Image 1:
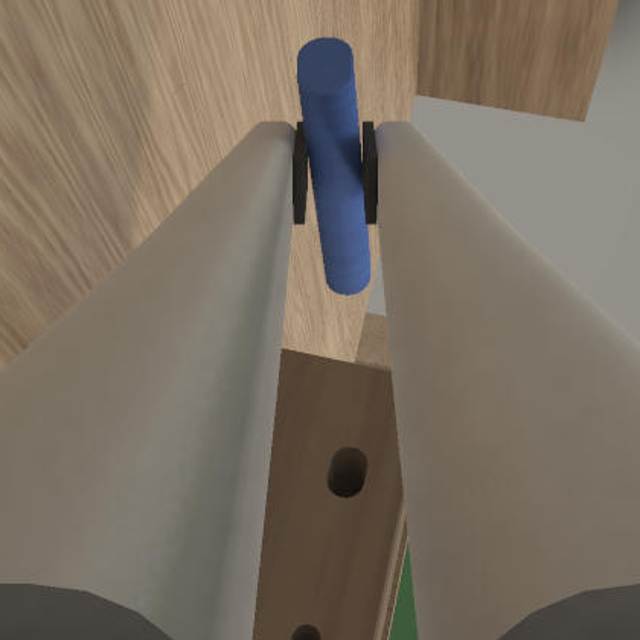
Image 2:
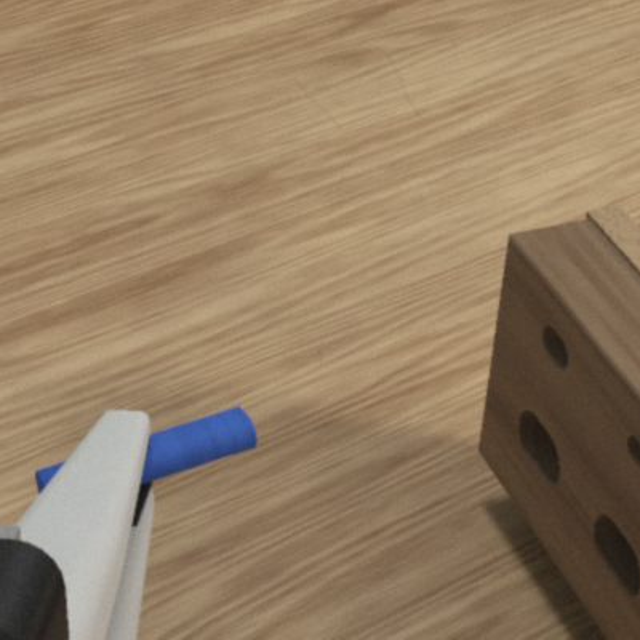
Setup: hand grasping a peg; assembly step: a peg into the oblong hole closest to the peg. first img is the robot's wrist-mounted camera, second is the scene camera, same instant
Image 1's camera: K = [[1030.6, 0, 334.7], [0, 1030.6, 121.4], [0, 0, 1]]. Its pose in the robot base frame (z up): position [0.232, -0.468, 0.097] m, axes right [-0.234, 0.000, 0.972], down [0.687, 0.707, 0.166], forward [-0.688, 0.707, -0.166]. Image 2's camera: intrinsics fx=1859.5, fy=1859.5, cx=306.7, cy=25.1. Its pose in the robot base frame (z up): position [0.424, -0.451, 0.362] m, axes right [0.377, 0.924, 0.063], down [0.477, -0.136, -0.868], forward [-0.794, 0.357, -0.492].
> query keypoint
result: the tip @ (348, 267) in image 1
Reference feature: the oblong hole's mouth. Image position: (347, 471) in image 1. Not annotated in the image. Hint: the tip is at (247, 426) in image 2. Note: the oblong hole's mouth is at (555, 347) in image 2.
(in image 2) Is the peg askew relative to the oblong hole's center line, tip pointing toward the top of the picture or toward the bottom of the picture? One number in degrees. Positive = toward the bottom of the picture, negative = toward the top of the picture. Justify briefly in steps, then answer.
Tip at (247, 426)
20 mm back along its center line: (165, 453)
If it were straight, that would be at (163, 445)
The difference has a component of 7.6 px toward the bottom of the picture
At about 4.57 px/mm, that's 7.6 / 4.57 = 1.7 mm
Its rear end leans asin(1.7 / 20) = 5° that way, so its tip points toward the top of the picture
Answer: -5

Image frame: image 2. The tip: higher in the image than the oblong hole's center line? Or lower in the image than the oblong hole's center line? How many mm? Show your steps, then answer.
Tip at (247, 426), oblong hole at (555, 347)
Gap along the axis ≈ 81.6 mm
Pushed straight in, it lands at (561, 355)
Its miss has a component of 8.5 px toward the bottom of the picture
Scale that way ≈ 4.18 px/mm
Offset = 8.5 / 4.18 = 2.0 mm
Answer: lower, 2.0 mm

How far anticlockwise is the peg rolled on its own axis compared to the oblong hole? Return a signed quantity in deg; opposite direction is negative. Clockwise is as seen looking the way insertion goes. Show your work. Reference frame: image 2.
Across its tip, its midline runs from (245, 411) to (249, 441)
Matched to the oblong hole, that would run from (247, 413) to (247, 439)
So it's rolled about 14° anticlockwise
Answer: +14

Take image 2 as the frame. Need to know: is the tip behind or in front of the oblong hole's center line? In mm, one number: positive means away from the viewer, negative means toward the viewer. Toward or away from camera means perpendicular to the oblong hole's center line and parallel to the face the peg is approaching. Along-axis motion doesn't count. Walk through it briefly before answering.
Image 2: tip at (247, 426), oblong hole at (555, 347)
Image 1: tip at (348, 267), oblong hole at (347, 471)
Let g be the gap along the axis, d the offset away from image 2's camera, and s the offset downward in image 2
s ≈ 2.0 mm
In image 2 it looks 72.0 mm out along the axis: 0.89 g + 0.45 d = 72.0
In image 1 it looks 33.4 mm out along the axis: 0.44 g + 0.76 d - 0.47 s = 33.4
Solving: g = 82.1 mm, d = -2.3 mm
Answer: -2.3
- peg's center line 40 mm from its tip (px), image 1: (329, 107)
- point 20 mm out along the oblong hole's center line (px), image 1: (348, 428)
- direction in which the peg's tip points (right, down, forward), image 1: [0.07, 0.68, 0.73]
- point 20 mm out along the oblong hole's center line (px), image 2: (482, 364)
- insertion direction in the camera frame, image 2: [0.92, -0.14, 0.36]
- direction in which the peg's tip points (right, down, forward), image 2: [0.91, -0.22, 0.37]
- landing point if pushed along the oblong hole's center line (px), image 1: (344, 484)

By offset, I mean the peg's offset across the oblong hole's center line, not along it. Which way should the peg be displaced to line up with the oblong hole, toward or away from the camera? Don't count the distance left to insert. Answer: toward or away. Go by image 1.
away

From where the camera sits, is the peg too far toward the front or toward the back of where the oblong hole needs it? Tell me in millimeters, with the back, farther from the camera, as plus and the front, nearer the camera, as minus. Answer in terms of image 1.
-3.0 mm

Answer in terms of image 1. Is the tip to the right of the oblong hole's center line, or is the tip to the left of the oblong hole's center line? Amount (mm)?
left, 0.5 mm

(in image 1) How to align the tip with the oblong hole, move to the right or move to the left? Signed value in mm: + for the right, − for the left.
+0.5
